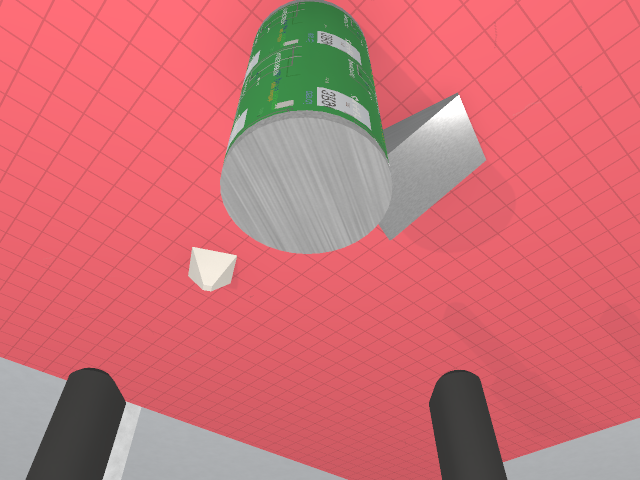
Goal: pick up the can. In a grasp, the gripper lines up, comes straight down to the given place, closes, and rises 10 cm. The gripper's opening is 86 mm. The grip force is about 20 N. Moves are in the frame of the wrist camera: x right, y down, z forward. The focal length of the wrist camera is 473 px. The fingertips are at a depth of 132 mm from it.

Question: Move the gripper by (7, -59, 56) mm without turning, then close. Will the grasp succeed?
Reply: Yes.

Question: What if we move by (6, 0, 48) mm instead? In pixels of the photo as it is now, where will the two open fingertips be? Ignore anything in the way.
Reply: (192, 345) and (418, 346)

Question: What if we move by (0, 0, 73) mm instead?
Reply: (192, 333) and (391, 335)

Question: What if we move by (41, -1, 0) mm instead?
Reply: (268, 382) and (577, 384)
